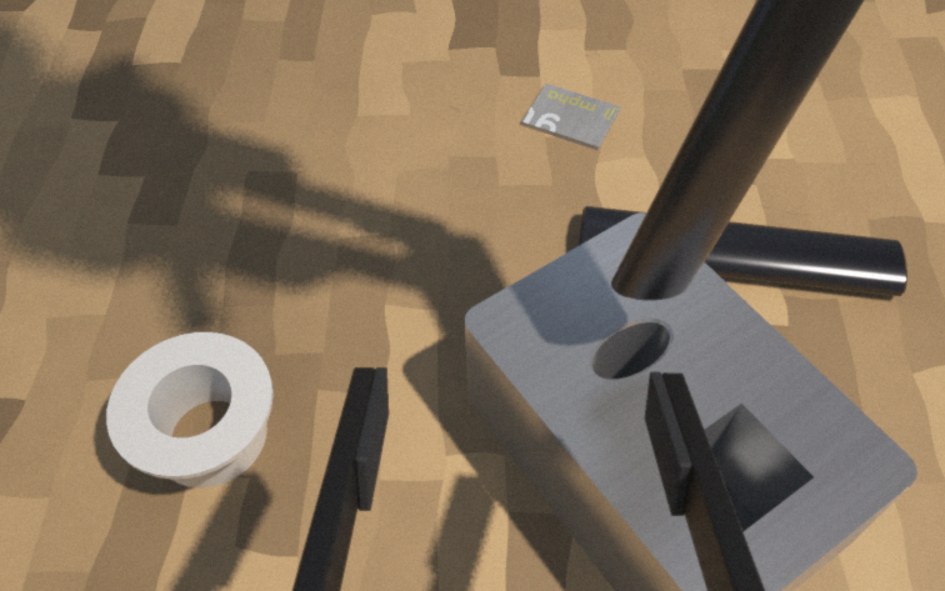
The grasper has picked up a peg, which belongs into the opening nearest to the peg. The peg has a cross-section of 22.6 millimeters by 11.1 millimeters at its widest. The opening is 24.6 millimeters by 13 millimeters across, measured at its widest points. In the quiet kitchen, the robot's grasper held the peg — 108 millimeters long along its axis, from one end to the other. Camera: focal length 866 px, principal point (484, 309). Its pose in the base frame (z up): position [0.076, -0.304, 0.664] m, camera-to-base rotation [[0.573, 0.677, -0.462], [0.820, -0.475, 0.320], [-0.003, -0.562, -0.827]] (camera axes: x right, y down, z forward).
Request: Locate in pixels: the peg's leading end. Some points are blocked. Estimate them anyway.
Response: (649, 285)
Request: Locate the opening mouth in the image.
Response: (631, 348)
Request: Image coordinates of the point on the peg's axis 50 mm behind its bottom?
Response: (748, 111)
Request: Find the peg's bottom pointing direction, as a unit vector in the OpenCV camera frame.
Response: [-0.26, 0.67, 0.70]
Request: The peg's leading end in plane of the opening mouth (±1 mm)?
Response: No
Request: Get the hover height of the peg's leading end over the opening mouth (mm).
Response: 28.0 mm
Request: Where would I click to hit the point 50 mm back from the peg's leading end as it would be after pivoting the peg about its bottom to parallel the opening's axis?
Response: (690, 131)
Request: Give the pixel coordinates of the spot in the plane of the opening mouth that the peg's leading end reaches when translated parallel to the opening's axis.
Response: (633, 347)
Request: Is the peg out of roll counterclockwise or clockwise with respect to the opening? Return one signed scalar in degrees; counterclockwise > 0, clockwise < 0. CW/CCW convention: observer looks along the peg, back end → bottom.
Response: -12.3
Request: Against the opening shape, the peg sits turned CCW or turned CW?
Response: CW
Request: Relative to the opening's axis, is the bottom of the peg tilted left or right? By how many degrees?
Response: Left, 11.4 deg
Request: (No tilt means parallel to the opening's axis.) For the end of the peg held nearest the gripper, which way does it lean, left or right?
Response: right
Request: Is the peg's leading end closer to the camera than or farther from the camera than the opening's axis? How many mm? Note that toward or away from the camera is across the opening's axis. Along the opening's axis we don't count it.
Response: Farther, 0.6 mm
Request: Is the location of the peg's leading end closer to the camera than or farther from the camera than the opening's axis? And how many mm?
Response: Farther, 0.6 mm
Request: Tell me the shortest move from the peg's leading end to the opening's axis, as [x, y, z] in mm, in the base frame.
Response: [0.1, -0.7, 0.0]
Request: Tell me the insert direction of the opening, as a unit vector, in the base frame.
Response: [0.00, 0.00, -1.00]
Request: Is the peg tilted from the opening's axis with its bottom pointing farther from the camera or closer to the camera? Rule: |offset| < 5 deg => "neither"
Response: Closer
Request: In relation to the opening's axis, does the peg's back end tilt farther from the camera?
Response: Yes
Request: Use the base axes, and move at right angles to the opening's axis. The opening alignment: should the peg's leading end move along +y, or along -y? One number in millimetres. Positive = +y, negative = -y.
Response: -0.7
